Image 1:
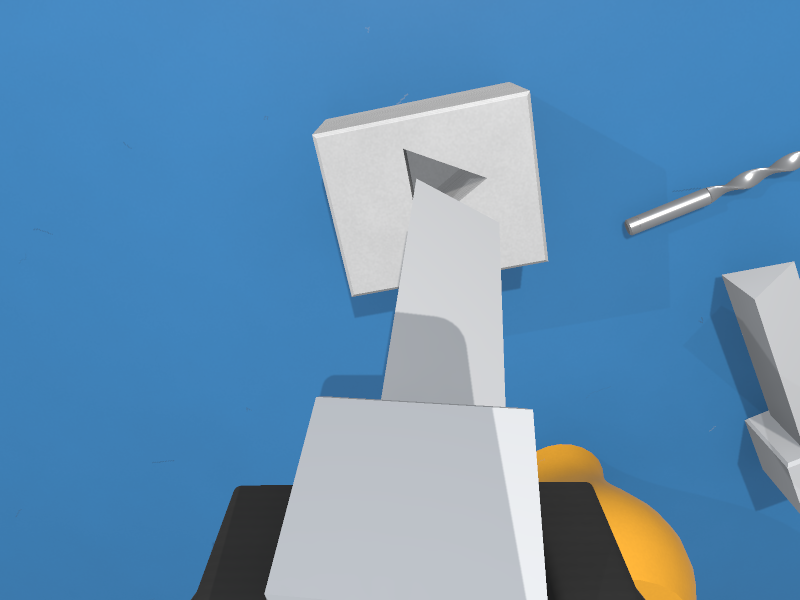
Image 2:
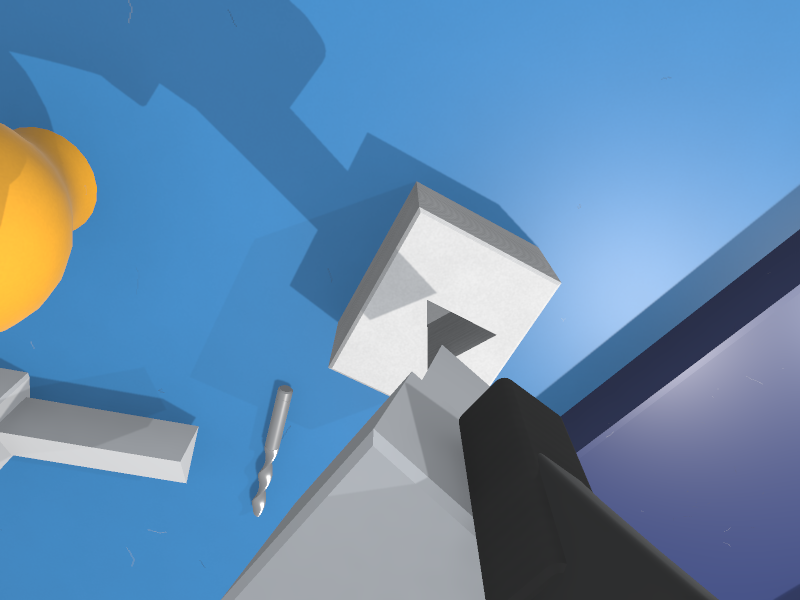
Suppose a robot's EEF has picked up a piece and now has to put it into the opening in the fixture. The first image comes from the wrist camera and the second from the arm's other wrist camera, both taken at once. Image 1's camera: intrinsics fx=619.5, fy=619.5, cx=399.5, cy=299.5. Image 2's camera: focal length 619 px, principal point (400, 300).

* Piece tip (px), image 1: (444, 220)
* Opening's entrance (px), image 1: (436, 187)
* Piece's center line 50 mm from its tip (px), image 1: (428, 403)
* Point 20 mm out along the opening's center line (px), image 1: (441, 207)
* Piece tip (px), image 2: (458, 390)
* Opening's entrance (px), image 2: (450, 335)
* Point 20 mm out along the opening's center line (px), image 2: (456, 371)
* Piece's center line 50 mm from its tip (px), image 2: (432, 471)
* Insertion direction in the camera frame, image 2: [0.00, -0.39, 0.92]
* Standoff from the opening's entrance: 29.5 mm
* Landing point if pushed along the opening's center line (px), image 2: (449, 335)
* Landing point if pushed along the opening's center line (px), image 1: (436, 189)
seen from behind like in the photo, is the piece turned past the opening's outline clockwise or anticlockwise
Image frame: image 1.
clockwise
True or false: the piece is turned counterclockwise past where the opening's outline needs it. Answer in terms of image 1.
False
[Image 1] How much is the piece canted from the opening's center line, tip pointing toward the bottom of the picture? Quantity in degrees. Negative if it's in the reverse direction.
-18
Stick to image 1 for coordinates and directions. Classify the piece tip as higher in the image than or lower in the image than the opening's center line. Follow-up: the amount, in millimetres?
Lower, 0.4 mm
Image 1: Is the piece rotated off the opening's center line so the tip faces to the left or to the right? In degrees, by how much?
Right, 6 degrees
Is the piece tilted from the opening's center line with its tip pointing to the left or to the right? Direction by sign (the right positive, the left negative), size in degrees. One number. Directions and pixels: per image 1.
6
